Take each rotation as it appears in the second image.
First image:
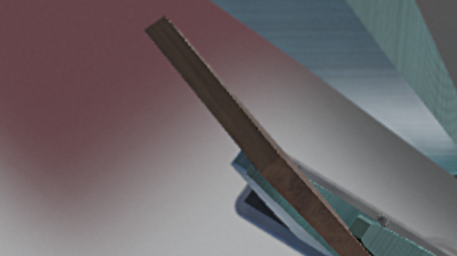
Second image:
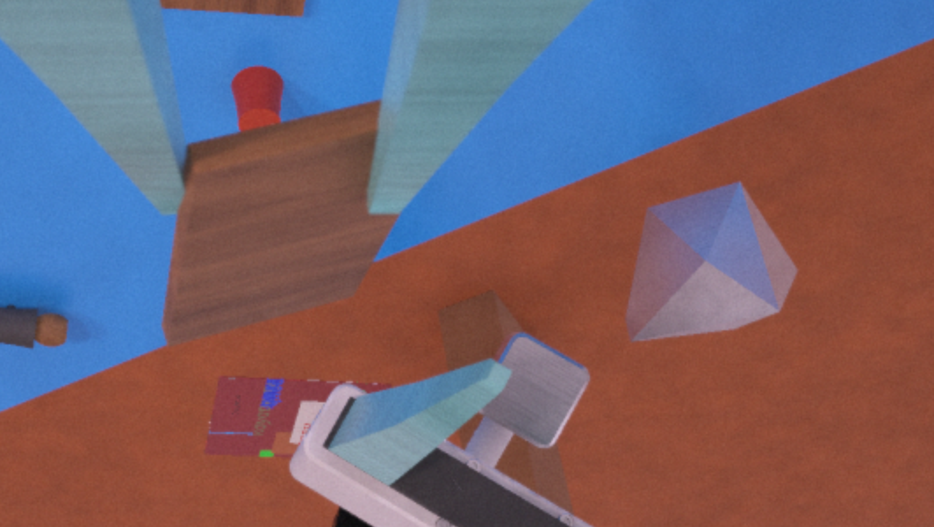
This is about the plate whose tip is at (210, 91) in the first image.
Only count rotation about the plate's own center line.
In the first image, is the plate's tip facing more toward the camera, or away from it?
toward
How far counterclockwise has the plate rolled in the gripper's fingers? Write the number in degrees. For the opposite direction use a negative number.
18
